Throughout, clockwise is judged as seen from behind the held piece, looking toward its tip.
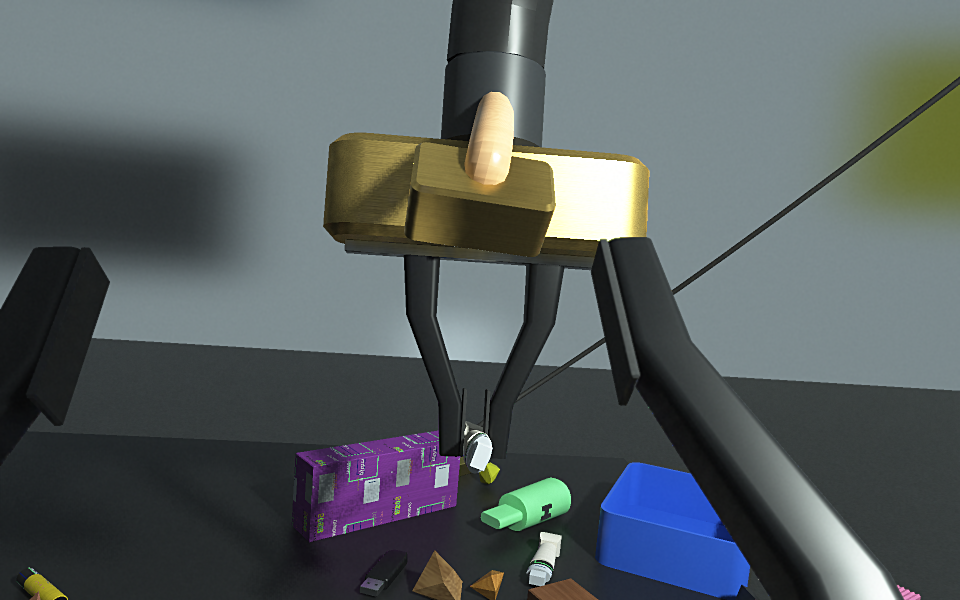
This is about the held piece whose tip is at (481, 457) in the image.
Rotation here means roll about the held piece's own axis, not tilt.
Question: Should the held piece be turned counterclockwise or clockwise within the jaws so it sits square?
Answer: clockwise
